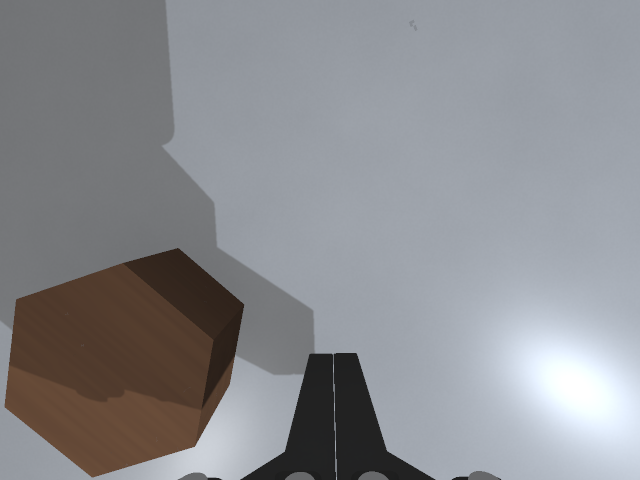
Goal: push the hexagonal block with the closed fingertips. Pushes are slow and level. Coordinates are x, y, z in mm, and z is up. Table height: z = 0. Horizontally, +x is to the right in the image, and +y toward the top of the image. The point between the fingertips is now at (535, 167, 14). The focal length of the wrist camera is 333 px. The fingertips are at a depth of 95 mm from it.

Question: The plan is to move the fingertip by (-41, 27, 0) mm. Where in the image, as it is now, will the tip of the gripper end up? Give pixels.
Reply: (188, 293)

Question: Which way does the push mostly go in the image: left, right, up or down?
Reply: left

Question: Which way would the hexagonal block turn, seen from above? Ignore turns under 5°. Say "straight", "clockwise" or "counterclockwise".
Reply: counterclockwise

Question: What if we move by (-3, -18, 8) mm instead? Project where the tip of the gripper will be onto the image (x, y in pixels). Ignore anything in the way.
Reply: (322, 471)
